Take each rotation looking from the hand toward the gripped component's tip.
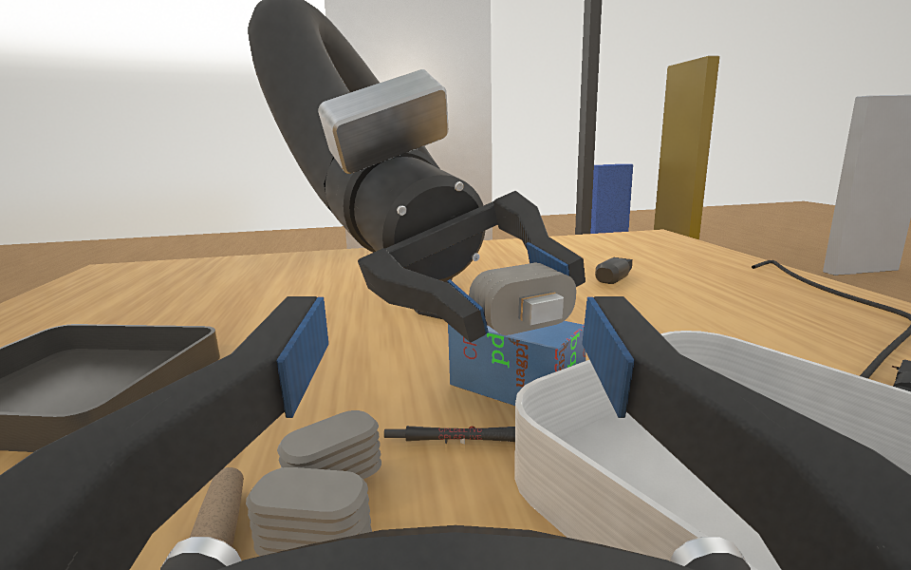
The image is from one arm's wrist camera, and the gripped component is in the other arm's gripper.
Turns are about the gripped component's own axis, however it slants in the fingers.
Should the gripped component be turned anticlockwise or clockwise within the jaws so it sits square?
clockwise
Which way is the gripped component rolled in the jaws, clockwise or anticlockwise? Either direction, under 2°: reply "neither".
anticlockwise
